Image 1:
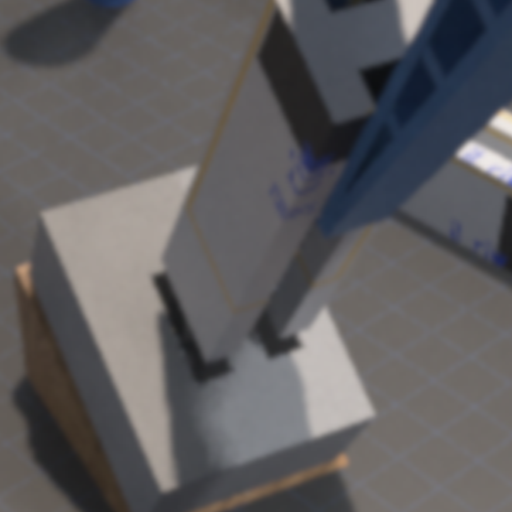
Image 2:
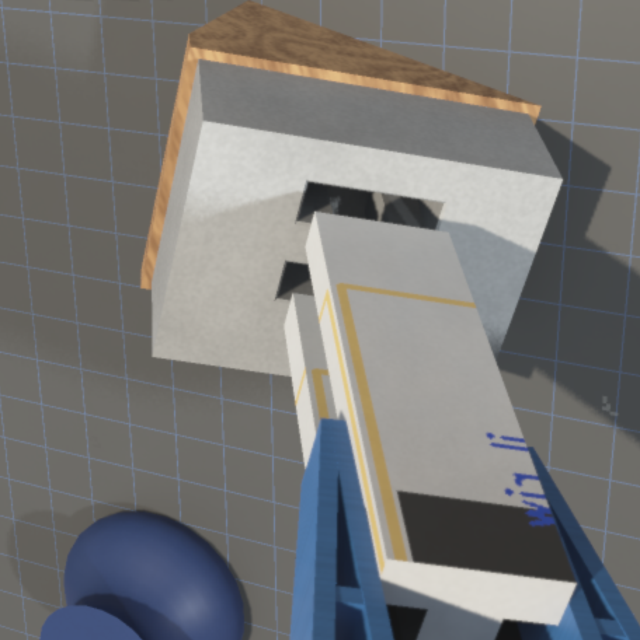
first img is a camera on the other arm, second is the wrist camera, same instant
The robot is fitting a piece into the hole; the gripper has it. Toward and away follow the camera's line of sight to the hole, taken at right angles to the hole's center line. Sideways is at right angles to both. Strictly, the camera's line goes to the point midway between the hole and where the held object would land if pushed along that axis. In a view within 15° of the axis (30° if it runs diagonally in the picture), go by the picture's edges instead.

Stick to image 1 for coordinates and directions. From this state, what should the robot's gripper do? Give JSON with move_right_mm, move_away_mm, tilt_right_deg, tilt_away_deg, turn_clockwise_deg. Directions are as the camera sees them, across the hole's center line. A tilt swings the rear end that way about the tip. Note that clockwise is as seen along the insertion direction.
{"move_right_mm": 0.2, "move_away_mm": 0.2, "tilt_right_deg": 0, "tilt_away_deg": 0, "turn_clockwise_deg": 0}

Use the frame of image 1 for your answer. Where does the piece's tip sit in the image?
[235, 293]

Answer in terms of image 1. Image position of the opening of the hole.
[227, 312]

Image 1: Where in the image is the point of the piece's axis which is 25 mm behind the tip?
[277, 213]

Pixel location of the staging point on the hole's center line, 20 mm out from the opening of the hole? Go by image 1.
[258, 252]

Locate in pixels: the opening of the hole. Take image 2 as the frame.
[359, 252]

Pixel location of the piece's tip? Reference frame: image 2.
[364, 280]

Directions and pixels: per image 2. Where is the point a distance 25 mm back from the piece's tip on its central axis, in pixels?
[392, 389]

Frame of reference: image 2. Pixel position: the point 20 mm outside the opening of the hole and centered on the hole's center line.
[379, 334]

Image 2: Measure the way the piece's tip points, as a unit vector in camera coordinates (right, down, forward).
[-0.02, -0.52, 0.86]

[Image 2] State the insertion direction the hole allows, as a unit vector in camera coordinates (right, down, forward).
[-0.02, -0.52, 0.85]

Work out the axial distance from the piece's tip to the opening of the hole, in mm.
6.6 mm

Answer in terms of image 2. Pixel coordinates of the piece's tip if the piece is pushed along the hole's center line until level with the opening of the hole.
[358, 254]

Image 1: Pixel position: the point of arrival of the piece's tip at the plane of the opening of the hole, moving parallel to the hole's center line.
[226, 312]

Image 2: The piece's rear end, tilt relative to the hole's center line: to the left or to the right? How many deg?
0°

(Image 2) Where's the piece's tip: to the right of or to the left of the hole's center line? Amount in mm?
Left, 0.1 mm

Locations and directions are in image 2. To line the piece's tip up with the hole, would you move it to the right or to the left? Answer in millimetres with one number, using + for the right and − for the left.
0.1
